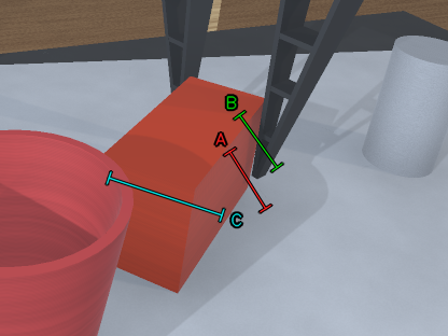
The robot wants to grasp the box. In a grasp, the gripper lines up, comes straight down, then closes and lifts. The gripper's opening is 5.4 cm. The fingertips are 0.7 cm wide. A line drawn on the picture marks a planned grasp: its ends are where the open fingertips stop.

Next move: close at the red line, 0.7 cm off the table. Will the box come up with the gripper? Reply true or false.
false
